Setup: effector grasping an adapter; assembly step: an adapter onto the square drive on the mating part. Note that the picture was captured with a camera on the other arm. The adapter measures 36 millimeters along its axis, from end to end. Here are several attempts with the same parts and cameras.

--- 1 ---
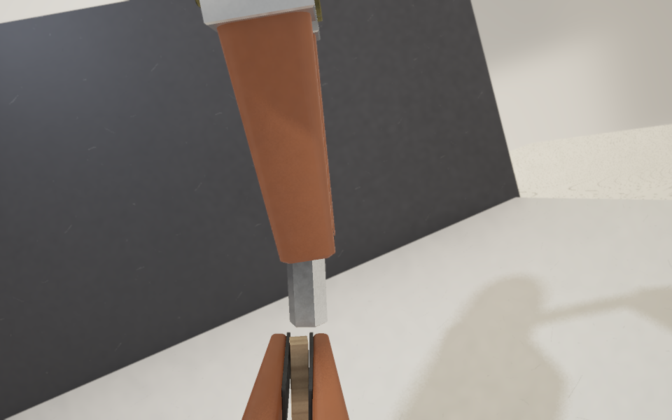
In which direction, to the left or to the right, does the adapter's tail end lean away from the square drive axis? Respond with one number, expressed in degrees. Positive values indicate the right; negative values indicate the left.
-2
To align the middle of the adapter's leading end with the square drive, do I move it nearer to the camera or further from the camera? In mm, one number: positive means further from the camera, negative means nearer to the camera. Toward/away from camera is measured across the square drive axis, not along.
-0.1
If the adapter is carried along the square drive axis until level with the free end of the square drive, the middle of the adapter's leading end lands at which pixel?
(308, 339)

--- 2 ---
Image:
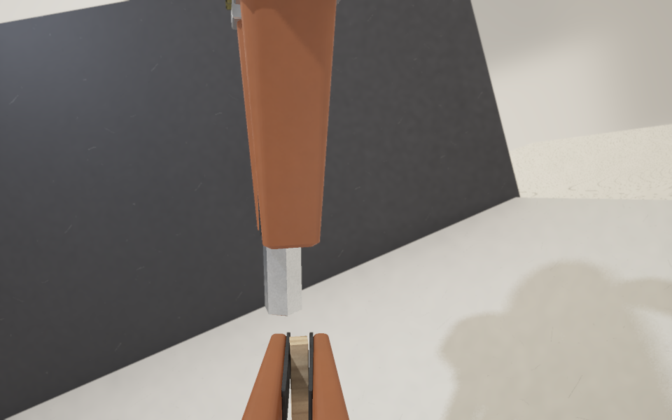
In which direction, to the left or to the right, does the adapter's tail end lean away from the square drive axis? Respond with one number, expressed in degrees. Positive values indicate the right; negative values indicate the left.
0
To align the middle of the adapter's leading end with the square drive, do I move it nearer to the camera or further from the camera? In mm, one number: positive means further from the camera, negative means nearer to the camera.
-2.1
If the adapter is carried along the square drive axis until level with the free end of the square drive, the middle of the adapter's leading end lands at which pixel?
(284, 338)

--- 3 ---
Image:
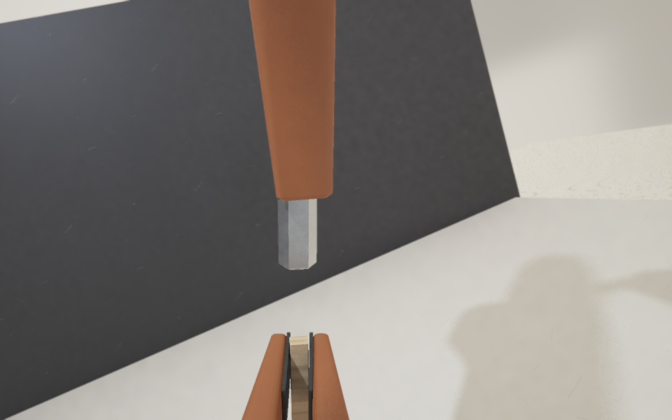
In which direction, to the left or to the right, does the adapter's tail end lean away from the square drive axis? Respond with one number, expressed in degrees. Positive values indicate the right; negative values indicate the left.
+1
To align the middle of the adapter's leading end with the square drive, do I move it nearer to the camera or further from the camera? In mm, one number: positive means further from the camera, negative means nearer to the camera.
-7.1
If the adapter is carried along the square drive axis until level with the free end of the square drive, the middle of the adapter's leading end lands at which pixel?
(299, 331)

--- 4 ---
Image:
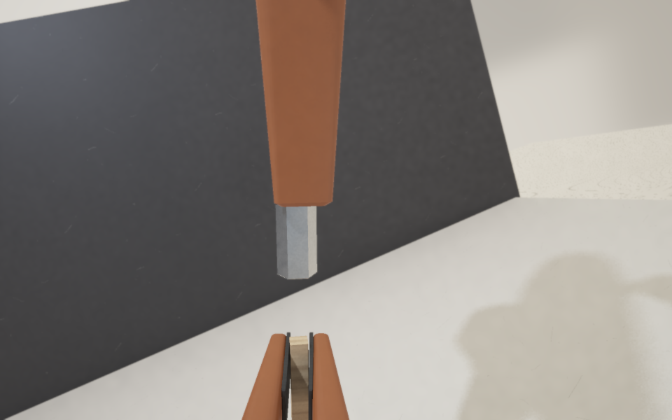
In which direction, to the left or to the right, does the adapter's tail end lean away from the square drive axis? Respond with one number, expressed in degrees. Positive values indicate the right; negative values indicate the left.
0
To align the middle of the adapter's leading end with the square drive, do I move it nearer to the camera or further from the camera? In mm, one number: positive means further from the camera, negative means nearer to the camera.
0.0
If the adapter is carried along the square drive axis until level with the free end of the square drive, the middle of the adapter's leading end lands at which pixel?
(298, 340)

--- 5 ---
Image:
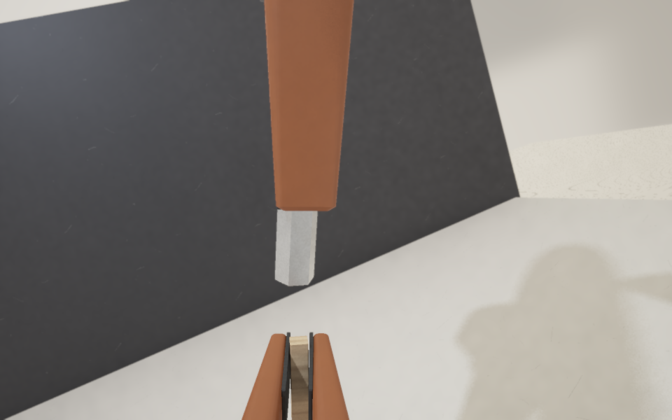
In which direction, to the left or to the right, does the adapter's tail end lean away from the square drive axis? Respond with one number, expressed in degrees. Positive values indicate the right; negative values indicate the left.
+4
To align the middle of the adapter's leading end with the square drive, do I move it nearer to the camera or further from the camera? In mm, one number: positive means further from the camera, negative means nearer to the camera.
+0.7
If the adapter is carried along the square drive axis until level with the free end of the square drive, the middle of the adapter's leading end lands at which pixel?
(295, 341)

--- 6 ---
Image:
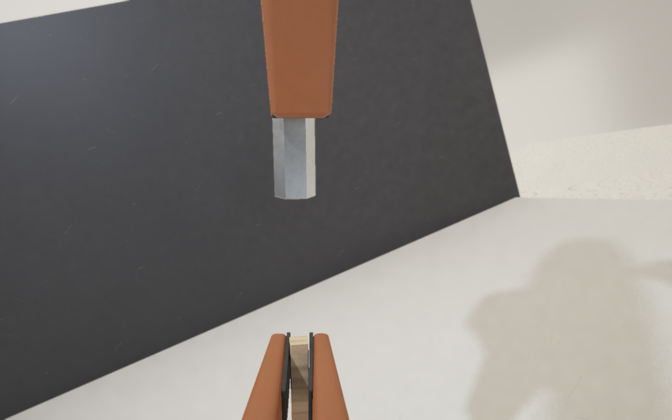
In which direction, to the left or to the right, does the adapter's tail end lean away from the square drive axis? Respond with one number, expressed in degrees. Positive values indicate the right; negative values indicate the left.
0
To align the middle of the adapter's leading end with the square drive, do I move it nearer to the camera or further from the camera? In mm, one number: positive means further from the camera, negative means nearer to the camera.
0.0
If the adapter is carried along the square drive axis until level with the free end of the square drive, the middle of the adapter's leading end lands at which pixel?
(298, 340)

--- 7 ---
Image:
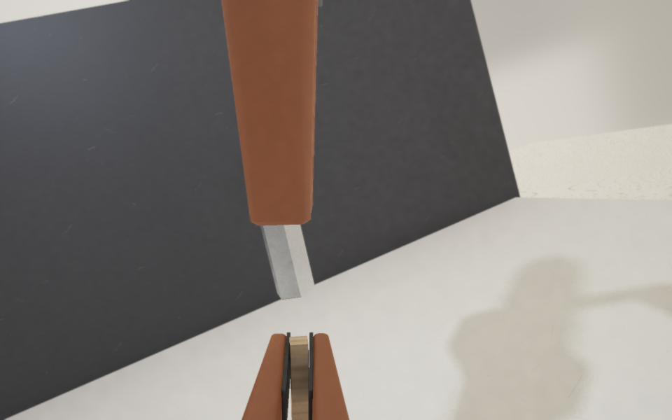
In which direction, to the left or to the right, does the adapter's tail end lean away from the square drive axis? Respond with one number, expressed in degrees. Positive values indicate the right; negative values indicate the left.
-12
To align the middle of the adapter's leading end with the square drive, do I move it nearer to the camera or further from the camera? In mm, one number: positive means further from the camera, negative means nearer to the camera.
+3.8
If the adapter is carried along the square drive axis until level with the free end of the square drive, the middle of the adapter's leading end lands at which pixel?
(297, 345)

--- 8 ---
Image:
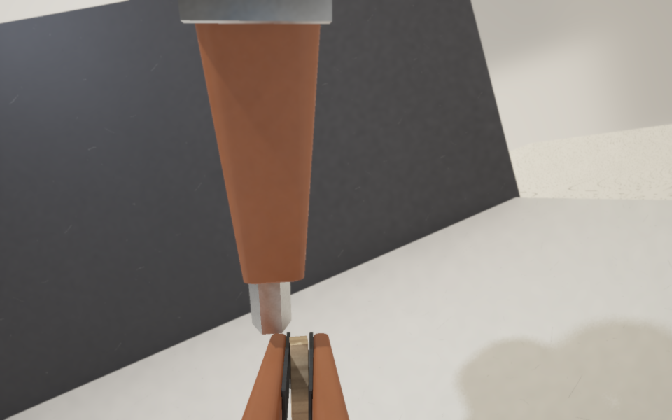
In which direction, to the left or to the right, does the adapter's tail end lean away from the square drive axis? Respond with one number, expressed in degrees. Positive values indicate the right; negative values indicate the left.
-1
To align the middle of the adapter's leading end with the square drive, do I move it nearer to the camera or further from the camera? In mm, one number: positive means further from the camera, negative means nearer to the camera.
+0.6
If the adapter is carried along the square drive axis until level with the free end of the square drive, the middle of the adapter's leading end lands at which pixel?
(272, 342)
